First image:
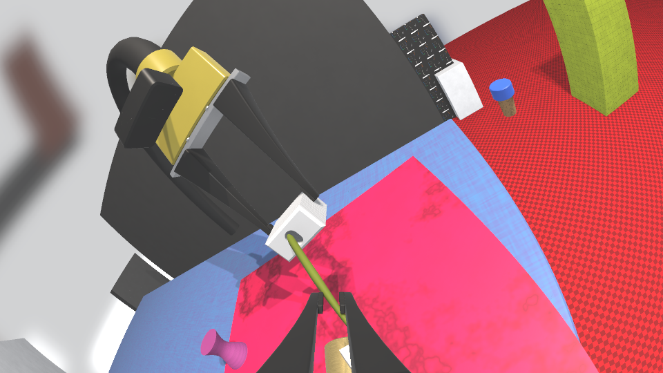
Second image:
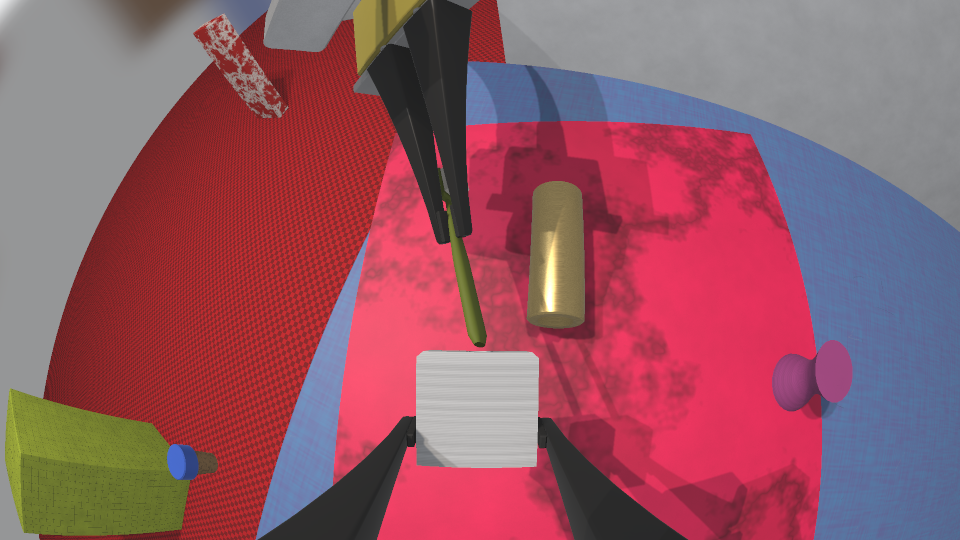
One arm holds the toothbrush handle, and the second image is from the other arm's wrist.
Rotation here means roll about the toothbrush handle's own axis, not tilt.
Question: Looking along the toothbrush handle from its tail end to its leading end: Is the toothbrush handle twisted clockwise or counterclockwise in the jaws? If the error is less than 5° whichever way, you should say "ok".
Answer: counterclockwise
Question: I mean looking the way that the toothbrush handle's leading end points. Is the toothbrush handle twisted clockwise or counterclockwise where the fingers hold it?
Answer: counterclockwise
